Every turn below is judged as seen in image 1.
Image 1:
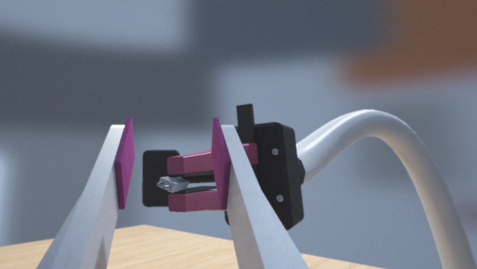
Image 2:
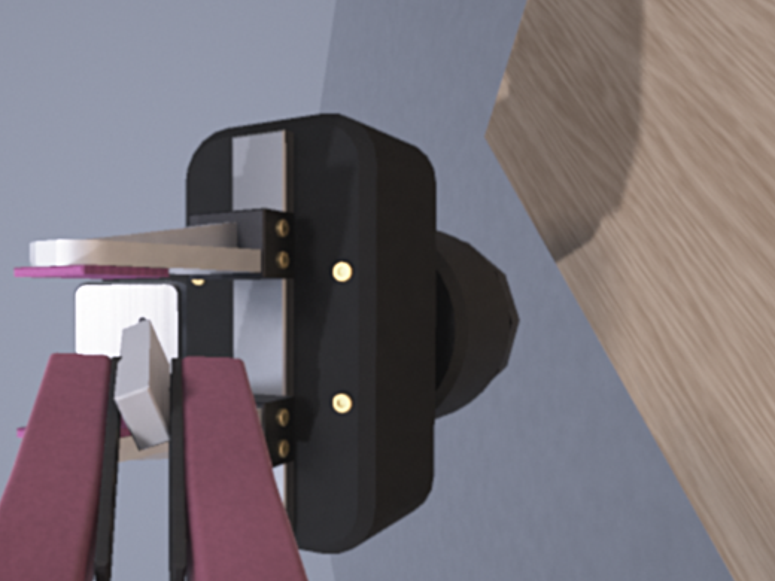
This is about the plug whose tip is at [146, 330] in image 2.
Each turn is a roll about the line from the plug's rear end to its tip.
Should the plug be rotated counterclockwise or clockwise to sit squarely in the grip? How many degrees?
counterclockwise, 23°
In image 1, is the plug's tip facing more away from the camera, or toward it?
toward
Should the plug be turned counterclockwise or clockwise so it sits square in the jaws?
counterclockwise
